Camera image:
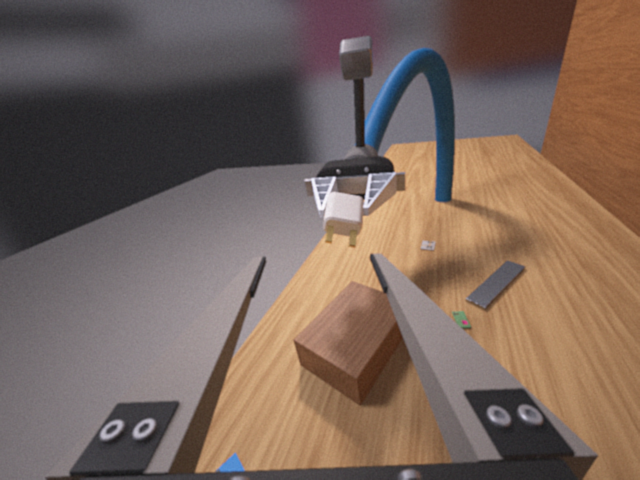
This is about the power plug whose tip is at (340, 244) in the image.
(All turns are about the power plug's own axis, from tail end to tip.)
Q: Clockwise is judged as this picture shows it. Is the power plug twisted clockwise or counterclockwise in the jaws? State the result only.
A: Clockwise

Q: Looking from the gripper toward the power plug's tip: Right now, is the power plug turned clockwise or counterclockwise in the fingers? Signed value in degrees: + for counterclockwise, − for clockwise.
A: +19

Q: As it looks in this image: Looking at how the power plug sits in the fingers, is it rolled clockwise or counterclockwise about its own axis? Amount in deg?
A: Clockwise, 19°

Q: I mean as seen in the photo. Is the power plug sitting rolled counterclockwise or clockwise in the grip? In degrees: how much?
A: Clockwise, 19°
